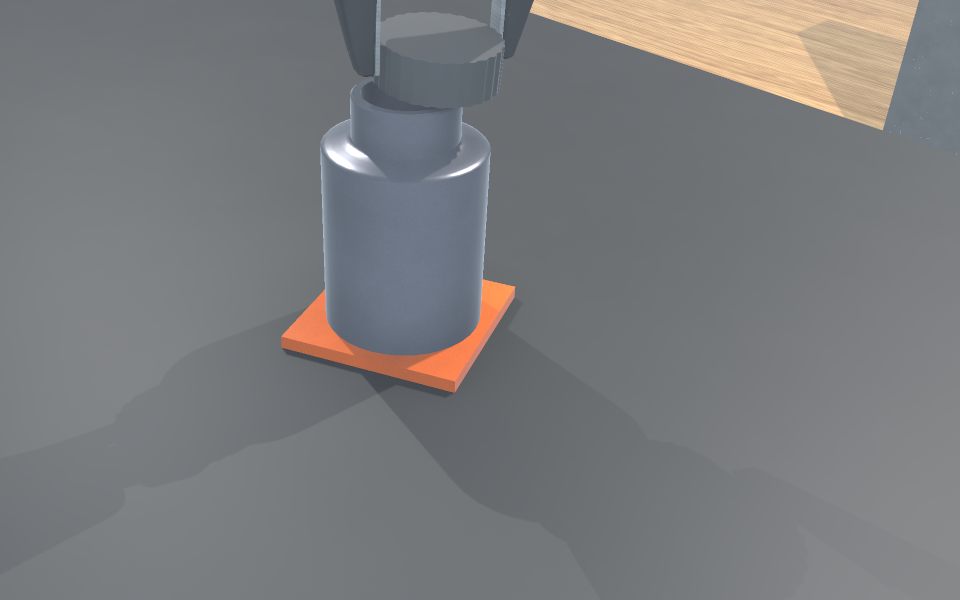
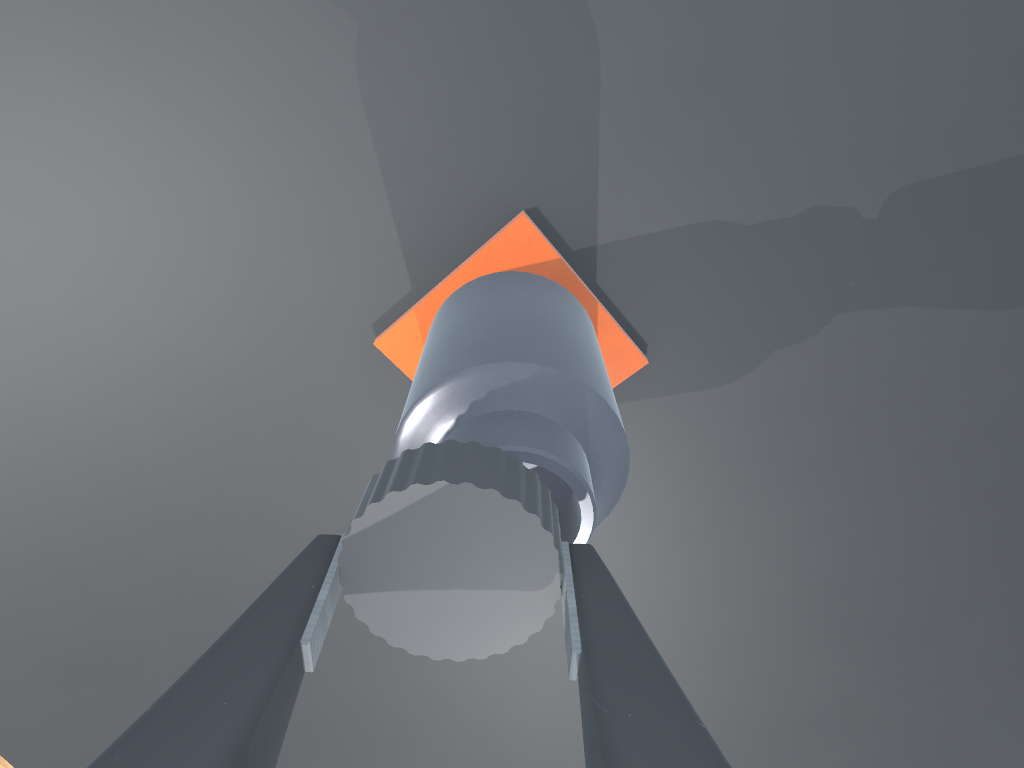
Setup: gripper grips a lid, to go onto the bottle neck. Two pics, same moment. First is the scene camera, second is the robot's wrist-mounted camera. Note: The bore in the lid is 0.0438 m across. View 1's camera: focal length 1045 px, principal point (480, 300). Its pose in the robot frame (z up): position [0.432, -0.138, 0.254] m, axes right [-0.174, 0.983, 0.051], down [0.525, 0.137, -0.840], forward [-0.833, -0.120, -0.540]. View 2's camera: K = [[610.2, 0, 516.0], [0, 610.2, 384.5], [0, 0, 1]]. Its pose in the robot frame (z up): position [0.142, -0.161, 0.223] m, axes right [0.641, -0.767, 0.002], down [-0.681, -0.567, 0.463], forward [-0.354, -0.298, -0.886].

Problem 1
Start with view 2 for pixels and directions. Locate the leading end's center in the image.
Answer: (458, 528)

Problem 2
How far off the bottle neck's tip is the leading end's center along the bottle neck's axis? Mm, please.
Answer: 3.5 mm

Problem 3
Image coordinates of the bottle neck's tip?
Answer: (510, 520)

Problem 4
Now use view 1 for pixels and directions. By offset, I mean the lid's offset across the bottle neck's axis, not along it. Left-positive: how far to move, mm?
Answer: 11.2 mm

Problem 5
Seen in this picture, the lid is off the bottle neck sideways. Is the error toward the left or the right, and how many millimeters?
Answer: Toward the right, 11.2 mm

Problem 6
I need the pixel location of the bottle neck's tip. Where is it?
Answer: (406, 93)

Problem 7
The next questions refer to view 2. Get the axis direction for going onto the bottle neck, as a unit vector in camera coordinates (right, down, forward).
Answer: [0.00, -0.46, 0.89]

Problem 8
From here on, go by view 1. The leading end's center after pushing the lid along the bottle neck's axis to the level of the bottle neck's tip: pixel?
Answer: (436, 88)

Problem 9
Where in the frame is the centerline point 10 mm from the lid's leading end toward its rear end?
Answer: (438, 55)

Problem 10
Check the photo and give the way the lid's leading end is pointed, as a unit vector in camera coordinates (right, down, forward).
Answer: [-0.10, 0.80, 0.59]

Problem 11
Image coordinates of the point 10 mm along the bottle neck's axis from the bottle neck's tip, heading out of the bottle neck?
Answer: (407, 67)

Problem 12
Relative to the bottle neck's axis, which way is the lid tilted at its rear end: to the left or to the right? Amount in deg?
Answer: Right, 3 degrees

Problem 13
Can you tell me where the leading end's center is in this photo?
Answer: (436, 79)

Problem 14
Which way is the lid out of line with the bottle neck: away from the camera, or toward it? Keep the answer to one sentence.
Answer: It is out of line away from the camera.

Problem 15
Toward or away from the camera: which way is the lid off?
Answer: Away from the camera

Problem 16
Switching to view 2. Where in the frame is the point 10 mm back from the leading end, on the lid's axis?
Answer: (454, 555)

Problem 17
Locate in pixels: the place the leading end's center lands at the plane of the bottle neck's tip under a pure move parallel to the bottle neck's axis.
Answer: (459, 519)

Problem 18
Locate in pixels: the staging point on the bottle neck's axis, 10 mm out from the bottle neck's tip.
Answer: (510, 548)

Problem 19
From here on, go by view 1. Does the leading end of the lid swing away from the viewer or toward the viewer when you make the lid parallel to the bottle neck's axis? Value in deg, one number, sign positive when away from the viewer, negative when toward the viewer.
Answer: -4
